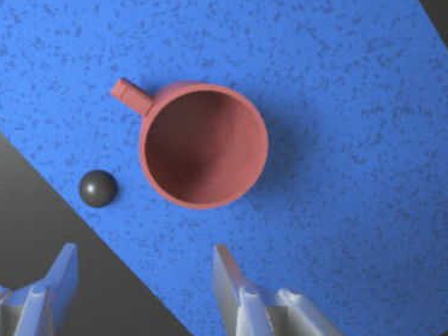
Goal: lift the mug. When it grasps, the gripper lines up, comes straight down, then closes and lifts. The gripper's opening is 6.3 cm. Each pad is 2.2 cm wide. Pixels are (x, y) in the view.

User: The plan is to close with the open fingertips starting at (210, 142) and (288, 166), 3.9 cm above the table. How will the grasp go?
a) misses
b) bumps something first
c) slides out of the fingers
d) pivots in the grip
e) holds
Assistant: e
